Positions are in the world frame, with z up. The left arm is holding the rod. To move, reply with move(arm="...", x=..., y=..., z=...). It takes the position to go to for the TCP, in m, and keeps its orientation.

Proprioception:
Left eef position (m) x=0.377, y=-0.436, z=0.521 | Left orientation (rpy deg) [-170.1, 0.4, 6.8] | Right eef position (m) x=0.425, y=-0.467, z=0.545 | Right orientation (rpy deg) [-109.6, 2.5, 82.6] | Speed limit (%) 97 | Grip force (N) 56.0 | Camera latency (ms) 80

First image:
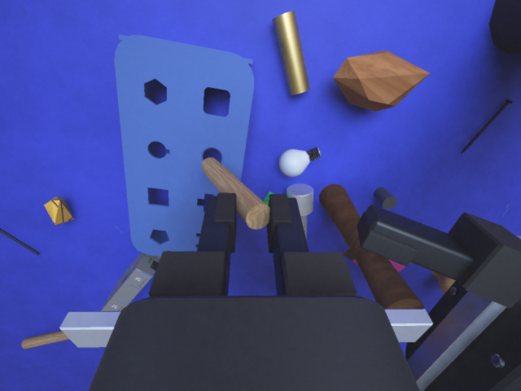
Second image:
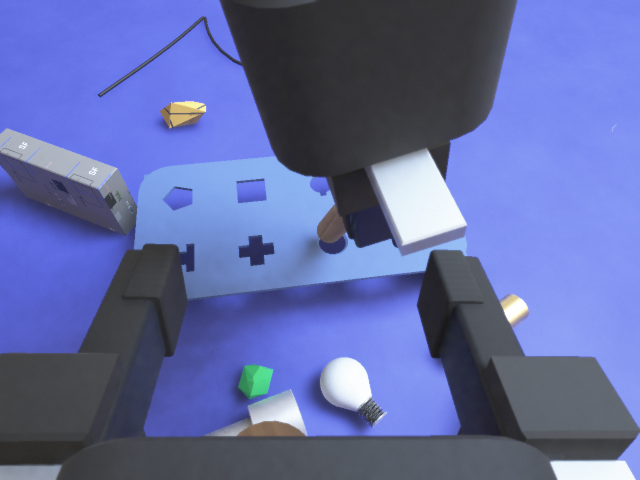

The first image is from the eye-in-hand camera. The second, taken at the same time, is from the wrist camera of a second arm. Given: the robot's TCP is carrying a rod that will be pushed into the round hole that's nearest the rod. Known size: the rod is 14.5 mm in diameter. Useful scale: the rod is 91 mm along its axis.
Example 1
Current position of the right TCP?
x=0.425, y=-0.467, z=0.545
